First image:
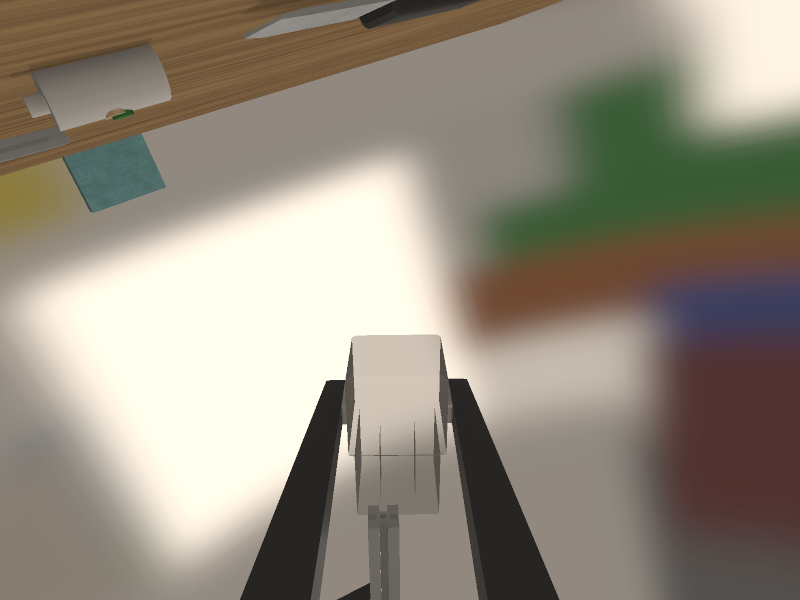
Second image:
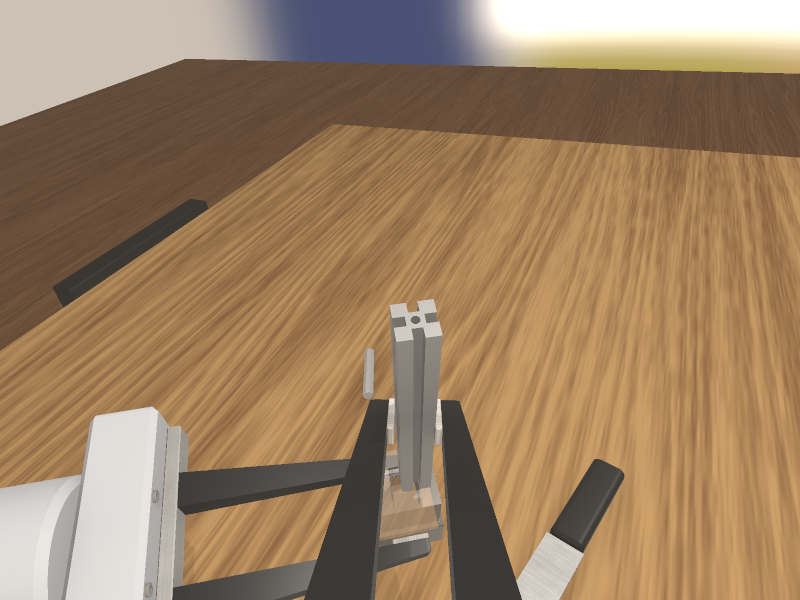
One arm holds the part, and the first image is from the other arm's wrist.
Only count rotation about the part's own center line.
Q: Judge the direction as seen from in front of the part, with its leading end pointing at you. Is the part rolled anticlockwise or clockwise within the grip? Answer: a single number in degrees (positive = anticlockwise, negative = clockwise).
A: -10

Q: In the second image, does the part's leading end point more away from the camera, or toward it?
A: away

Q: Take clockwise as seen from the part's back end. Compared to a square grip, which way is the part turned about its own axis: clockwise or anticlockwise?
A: anticlockwise

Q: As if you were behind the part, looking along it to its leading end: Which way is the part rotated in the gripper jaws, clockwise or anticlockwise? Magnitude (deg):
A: anticlockwise, 10°
